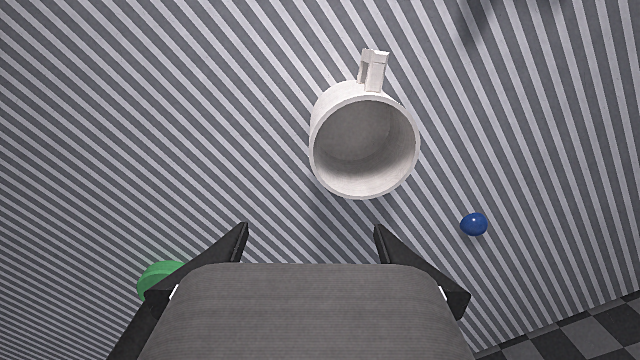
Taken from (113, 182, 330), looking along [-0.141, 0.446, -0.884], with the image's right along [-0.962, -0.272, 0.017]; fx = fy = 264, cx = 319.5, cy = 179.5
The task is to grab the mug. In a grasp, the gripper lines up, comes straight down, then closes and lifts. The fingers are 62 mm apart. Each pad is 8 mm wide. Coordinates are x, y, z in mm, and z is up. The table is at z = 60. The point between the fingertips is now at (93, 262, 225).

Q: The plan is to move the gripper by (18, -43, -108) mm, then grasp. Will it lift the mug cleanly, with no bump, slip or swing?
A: No

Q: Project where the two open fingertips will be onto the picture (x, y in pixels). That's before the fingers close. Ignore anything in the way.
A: (264, 92) and (344, 94)

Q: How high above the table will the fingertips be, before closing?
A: 58 mm
